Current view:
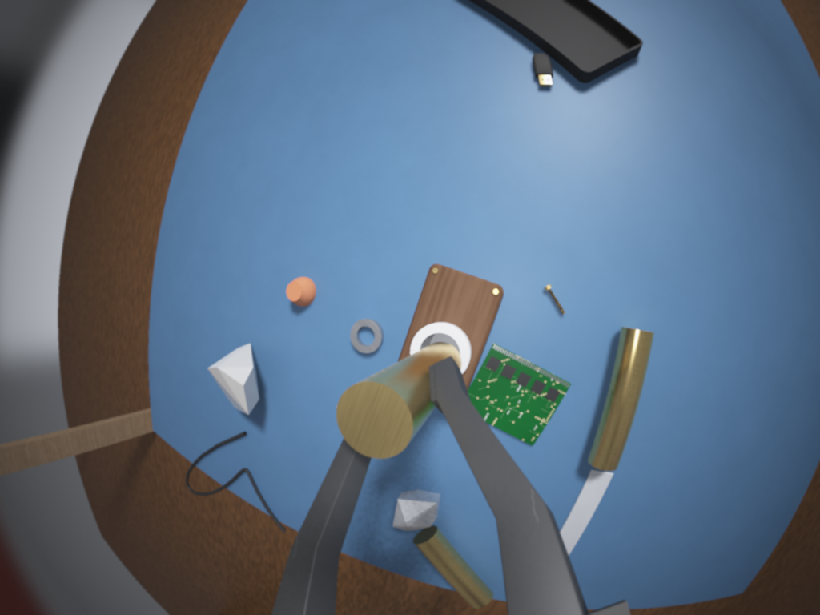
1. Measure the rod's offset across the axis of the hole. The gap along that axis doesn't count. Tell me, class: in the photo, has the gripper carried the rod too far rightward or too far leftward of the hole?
It has carried it too far rightward.
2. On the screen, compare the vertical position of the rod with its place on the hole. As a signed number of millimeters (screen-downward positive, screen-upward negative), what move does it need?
-4.6 mm
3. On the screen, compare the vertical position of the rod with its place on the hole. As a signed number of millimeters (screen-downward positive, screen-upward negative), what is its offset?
+4.6 mm
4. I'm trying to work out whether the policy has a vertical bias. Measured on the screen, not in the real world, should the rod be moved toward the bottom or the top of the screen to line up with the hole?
Top
